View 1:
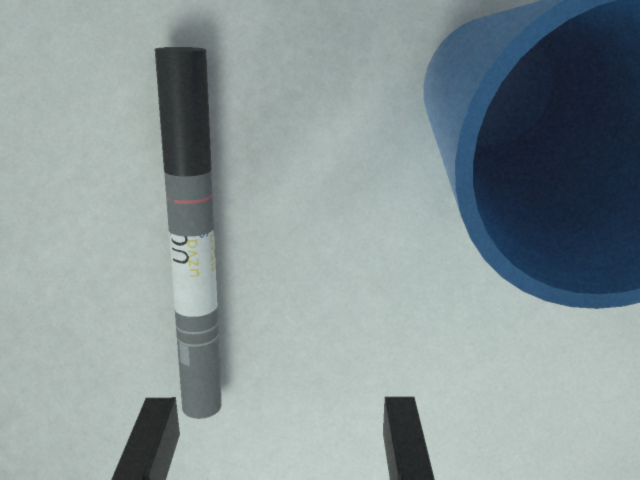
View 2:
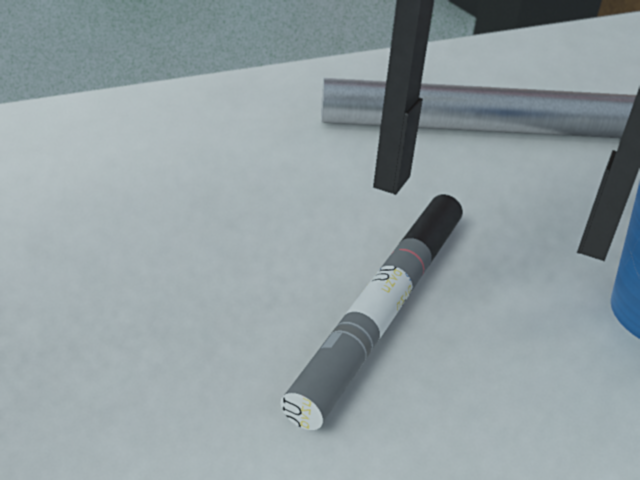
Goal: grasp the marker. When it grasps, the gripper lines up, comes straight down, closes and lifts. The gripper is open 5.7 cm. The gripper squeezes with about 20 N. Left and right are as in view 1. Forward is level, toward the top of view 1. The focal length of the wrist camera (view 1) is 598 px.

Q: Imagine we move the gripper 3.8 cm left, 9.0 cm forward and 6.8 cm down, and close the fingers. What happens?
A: It's held firmly, and lifts cleanly.

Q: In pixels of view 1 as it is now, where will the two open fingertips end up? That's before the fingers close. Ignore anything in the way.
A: (81, 55) and (257, 55)

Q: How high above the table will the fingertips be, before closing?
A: 0.6 cm
